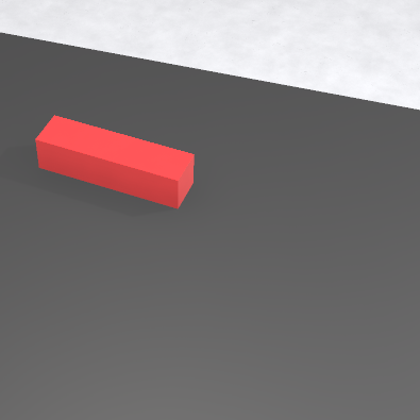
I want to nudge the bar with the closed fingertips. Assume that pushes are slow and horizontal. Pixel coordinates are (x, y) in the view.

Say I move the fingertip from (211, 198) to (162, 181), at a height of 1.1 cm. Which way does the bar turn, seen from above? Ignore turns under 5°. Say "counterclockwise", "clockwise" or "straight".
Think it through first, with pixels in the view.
In the view, it goes mostly left.
The center of mass is at (114, 161). Projected to the push's height, it's at (115, 165).
The push's line passes through the center of mass.
Pushing left, through the center of mass, slides it with almost no turn.
Answer: straight
